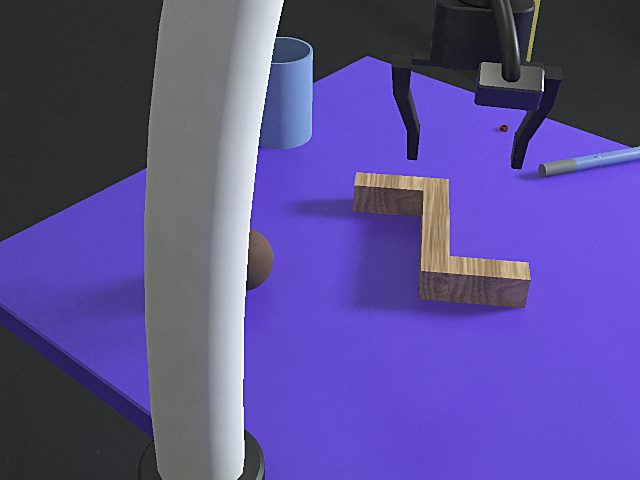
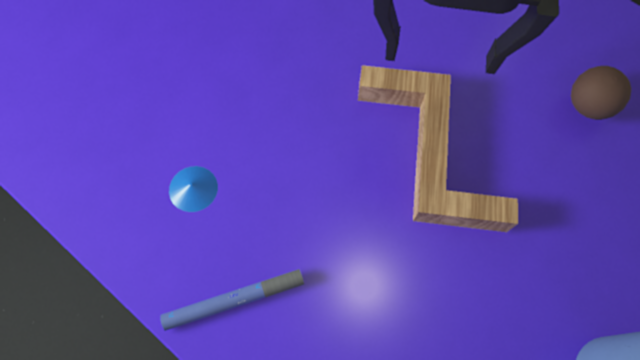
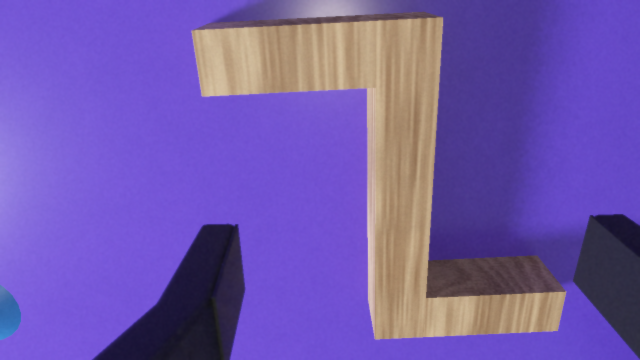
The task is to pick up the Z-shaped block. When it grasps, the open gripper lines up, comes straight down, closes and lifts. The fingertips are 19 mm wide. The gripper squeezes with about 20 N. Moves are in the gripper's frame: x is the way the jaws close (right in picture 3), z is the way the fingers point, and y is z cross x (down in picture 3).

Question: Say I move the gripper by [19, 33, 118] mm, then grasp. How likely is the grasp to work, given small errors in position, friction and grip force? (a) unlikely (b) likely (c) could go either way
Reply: b

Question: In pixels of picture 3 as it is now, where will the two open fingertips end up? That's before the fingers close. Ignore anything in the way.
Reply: [318, 178] and [477, 174]

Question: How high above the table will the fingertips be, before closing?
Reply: 7 mm
